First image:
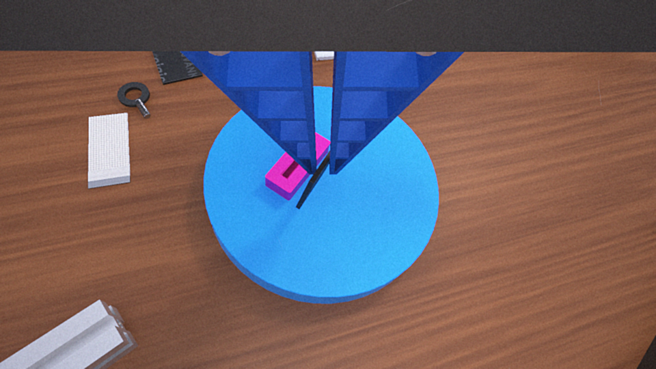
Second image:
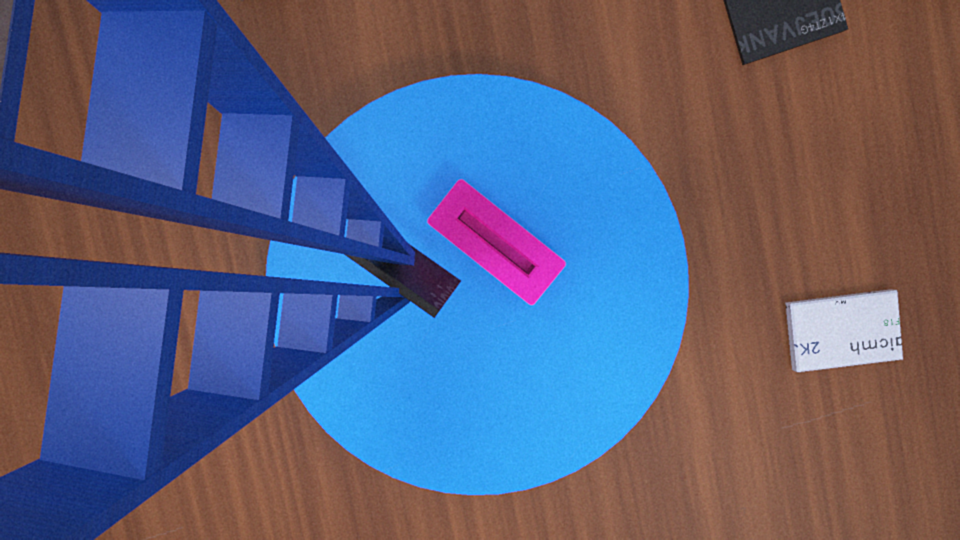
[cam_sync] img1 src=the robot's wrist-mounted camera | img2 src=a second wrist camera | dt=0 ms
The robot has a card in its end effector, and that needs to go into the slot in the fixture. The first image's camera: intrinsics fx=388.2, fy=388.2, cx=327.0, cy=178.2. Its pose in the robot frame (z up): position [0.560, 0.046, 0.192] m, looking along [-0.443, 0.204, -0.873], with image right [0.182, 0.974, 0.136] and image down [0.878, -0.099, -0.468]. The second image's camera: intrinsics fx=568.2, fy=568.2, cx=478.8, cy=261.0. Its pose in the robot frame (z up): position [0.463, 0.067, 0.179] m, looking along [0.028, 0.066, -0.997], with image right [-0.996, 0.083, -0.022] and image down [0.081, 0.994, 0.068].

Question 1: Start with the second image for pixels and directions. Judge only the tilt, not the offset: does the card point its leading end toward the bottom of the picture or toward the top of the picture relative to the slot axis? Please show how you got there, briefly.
Leading end at (422, 257)
30 mm back along its center line: (392, 279)
If it were straight, that would be at (405, 266)
The difference has a component of 13.6 px toward the bottom of the picture
At about 4.71 px/mm, that's 13.6 / 4.71 = 2.9 mm
Its tail end leans asin(2.9 / 30) = 6° that way, so its leading end points toward the top of the picture
Final answer: Up
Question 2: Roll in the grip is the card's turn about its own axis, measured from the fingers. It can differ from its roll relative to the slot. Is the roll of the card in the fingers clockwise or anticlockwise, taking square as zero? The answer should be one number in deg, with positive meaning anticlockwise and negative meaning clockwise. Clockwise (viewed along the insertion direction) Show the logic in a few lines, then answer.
Across its leading end, its midline runs from (385, 231) to (459, 283)
Square in the fingers, that would run from (378, 253) to (467, 261)
So it's rolled about 30° clockwise
Final answer: -30
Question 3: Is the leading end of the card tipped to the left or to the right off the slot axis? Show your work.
Leading end at (422, 257)
30 mm back along its center line: (392, 279)
If it were straight, that would be at (405, 266)
The difference has a component of 12.9 px to the left
At about 4.71 px/mm, that's 12.9 / 4.71 = 2.7 mm
Its tail end leans asin(2.7 / 30) = 5° that way, so its leading end points to the right
Final answer: Right
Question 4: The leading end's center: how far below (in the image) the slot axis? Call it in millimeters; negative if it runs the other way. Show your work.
Leading end at (422, 257), slot at (496, 242)
Gap along the axis ≈ 5.2 mm
Pushed straight in, it lands at (424, 256)
Its miss has a component of 13.9 px toward the bottom of the picture
Scale that way ≈ 3.67 px/mm
Offset = 13.9 / 3.67 = 3.8 mm
Final answer: 3.8
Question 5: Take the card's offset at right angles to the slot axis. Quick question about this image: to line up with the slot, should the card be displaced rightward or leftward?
It should be displaced rightward.
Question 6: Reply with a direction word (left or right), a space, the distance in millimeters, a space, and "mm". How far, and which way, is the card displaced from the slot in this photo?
left 19.6 mm
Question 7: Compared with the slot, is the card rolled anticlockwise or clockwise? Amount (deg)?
Anticlockwise, 3 degrees
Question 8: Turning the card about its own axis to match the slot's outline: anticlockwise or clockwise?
Clockwise
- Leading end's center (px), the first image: (310, 188)
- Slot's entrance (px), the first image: (299, 158)
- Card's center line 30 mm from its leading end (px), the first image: (325, 161)
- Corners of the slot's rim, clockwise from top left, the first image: (310, 140), (315, 143), (287, 177), (281, 174)
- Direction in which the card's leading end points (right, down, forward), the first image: [-0.24, 0.39, 0.89]
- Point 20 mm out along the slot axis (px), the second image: (497, 245)
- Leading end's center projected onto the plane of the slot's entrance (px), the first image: (309, 193)
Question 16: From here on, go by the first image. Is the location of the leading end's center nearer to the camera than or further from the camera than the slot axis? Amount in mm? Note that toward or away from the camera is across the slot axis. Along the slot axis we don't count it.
Nearer, 18.2 mm
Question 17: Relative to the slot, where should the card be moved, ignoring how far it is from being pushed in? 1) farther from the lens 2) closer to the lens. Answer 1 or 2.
1
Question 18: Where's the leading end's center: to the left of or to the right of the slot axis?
Right
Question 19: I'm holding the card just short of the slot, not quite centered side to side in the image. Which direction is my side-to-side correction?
Leftward.
